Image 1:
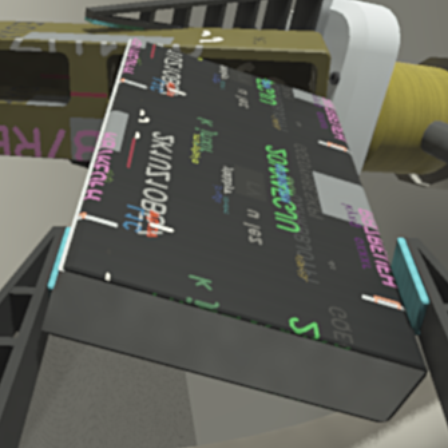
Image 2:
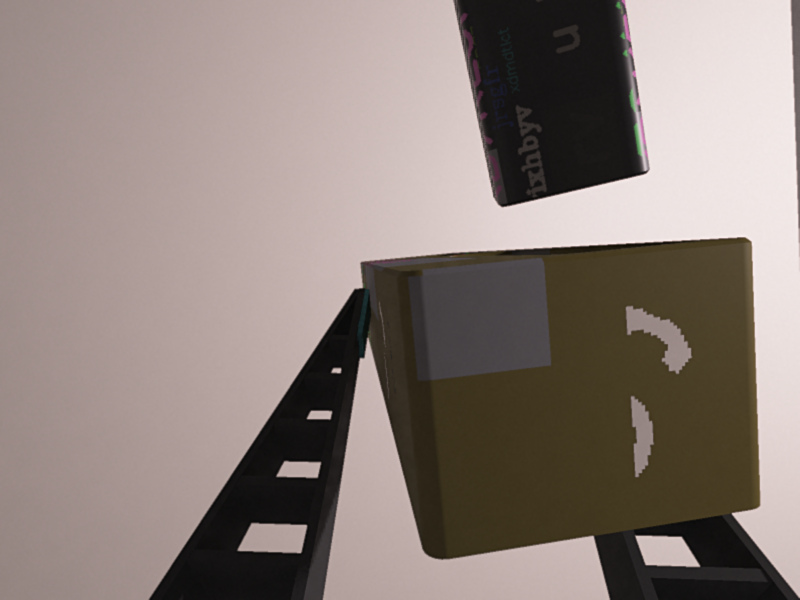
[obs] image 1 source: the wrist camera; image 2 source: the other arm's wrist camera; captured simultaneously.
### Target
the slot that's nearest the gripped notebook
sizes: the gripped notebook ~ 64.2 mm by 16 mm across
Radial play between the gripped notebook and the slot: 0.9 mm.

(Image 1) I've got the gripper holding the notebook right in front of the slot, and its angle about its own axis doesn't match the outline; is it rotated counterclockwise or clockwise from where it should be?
It's rotated 17° clockwise from where it should be.

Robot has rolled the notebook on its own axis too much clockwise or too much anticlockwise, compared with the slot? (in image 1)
clockwise

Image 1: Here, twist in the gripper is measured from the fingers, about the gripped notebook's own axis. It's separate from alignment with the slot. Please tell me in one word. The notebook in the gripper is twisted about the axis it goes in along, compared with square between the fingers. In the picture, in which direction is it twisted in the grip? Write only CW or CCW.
CW

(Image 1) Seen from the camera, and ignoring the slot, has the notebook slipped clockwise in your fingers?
Yes

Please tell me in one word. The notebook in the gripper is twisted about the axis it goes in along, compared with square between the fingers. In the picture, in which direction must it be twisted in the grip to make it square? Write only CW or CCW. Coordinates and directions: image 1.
CCW

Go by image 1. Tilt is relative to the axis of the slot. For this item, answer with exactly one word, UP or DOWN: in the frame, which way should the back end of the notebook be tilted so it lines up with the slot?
UP

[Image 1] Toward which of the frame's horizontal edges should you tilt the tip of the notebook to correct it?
Toward the bottom edge

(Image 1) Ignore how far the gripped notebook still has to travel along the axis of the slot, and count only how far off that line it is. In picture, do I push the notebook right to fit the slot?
No

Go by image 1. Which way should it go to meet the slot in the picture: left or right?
Left

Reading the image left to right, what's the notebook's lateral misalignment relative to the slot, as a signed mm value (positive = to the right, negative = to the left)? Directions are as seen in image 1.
+5.7 mm

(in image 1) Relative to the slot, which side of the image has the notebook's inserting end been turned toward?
Left
